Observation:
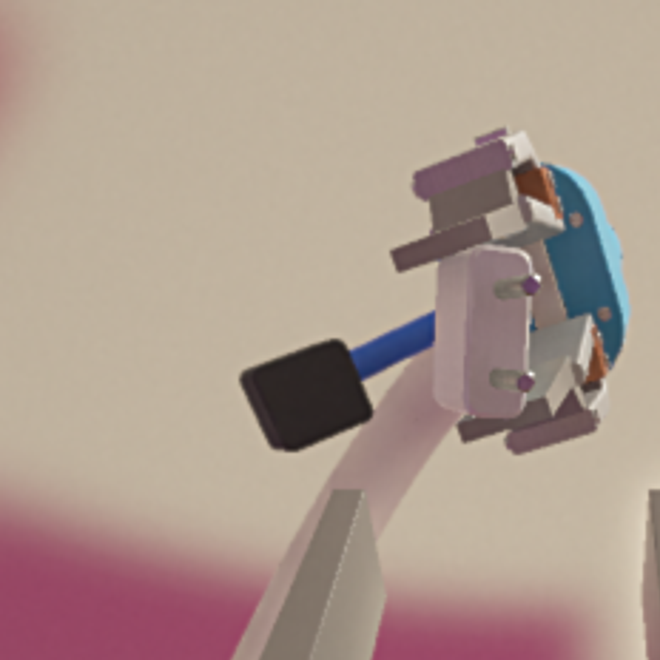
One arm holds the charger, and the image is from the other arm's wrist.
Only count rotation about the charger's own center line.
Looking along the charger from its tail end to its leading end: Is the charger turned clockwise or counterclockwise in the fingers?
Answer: Counterclockwise
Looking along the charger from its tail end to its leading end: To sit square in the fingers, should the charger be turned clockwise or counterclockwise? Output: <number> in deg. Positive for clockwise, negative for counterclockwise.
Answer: +24
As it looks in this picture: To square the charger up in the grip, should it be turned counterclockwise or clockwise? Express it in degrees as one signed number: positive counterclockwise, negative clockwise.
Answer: +24
